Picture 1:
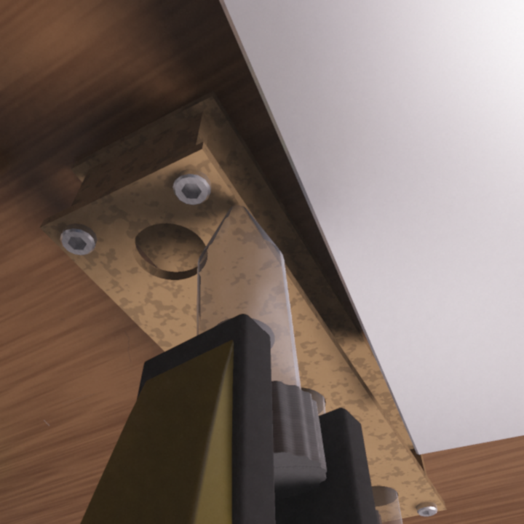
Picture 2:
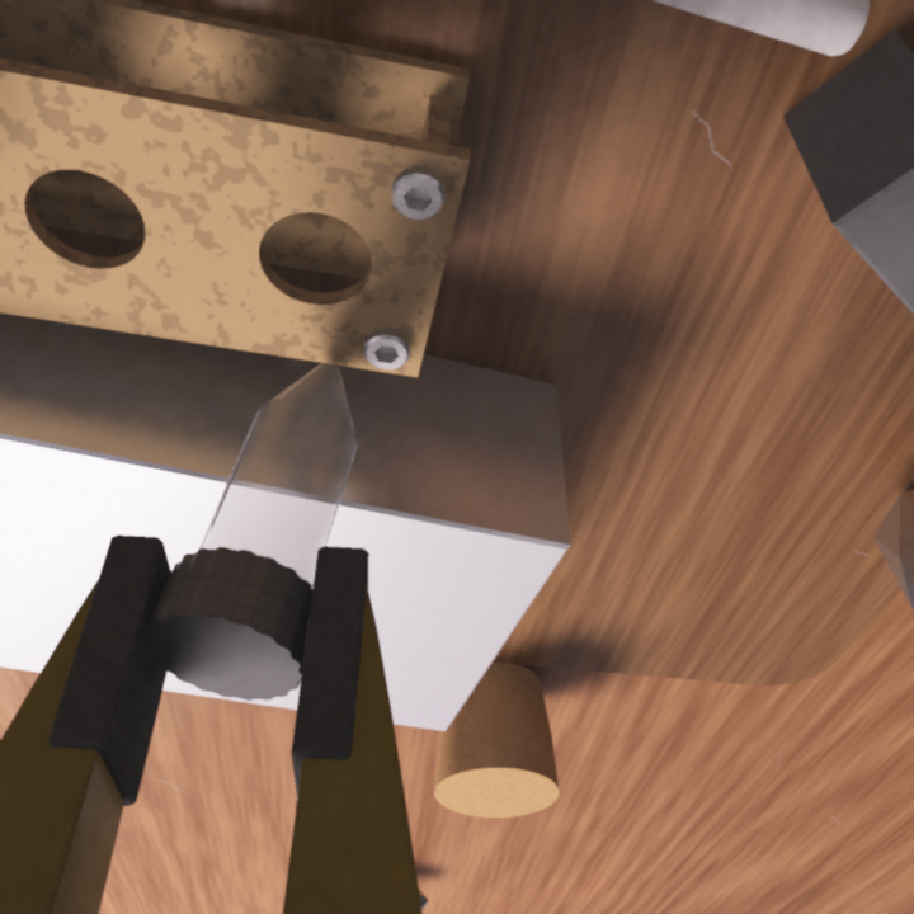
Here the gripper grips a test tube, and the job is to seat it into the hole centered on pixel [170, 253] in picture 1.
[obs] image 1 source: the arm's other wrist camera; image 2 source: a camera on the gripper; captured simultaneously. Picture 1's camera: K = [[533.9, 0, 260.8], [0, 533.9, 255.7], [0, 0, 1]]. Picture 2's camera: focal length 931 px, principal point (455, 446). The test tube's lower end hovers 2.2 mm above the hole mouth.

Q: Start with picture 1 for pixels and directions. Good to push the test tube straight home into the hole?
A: Not yet. Tilt the test tube's back end 5.9° left and 5.8° closer to the camera, pivoting on its tip. Move the test tube 11.8 mm left and 14.5 mm farther from the camera. Then slide it straight in.
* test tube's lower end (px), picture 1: (237, 212)
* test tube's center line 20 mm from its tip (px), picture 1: (242, 297)
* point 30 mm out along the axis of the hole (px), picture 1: (144, 373)
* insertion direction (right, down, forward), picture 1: [0.01, -0.66, 0.76]
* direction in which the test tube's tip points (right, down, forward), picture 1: [-0.07, -0.74, 0.67]
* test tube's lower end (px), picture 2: (328, 372)
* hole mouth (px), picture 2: (315, 260)
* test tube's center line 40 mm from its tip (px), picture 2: (247, 594)
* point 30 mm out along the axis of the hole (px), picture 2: (286, 418)
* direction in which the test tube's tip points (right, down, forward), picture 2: [0.15, -0.72, 0.68]
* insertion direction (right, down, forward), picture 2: [0.01, -0.74, 0.67]
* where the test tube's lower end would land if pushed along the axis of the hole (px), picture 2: (330, 362)
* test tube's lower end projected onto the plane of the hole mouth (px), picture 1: (238, 205)
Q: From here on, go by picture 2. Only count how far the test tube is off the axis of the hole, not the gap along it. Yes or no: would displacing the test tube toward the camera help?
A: Yes
